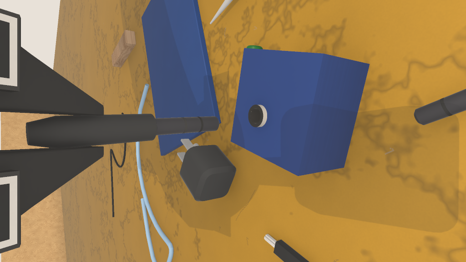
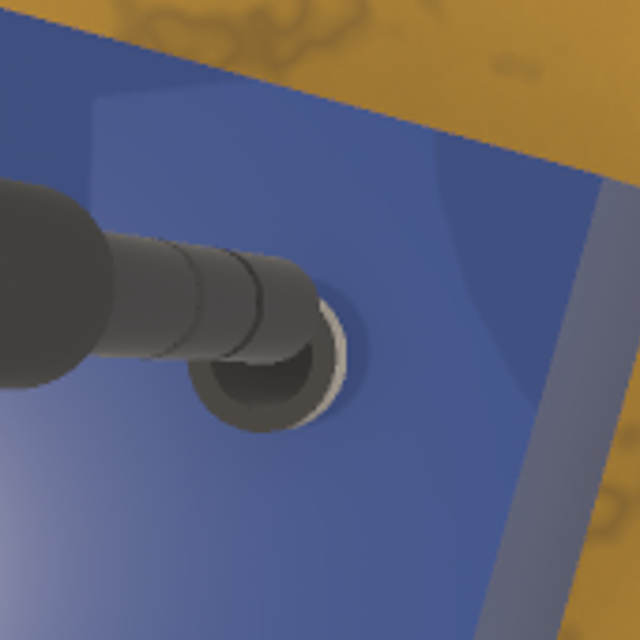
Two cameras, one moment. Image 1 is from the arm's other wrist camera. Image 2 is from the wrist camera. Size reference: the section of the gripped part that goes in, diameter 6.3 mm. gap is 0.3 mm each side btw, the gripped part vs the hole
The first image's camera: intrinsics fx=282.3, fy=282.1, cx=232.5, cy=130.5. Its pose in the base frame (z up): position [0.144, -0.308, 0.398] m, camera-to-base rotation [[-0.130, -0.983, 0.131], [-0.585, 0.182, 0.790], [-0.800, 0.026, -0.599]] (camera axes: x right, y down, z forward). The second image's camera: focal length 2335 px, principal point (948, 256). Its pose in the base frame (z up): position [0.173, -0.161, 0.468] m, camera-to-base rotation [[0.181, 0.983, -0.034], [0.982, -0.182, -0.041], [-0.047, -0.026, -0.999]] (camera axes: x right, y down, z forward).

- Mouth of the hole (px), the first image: (255, 115)
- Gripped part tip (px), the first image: (216, 123)
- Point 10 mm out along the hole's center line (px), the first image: (237, 115)
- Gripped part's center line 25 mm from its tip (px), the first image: (163, 126)
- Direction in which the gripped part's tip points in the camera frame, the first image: [0.75, -0.06, 0.65]
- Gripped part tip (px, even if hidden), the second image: (275, 310)
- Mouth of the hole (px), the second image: (261, 356)
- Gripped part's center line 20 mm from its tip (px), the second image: (117, 295)
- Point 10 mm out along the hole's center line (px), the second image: (207, 359)
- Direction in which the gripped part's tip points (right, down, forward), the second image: [0.12, 0.06, 0.99]
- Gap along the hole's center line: 17 mm
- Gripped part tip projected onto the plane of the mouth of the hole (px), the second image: (359, 311)
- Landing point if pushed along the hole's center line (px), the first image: (246, 123)
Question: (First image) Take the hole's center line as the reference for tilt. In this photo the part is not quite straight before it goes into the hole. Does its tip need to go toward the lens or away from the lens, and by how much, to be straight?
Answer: Toward the lens, 4°
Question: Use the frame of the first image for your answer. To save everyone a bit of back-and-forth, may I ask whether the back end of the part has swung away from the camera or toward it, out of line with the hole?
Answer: Toward
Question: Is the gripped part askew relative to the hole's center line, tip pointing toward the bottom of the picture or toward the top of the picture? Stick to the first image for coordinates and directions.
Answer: Up
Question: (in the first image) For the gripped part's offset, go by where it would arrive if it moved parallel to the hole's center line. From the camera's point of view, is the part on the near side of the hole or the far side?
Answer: The far side.
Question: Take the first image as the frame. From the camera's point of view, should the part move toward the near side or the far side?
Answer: Toward the near side.
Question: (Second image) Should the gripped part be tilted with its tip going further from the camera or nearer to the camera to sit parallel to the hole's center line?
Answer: Further
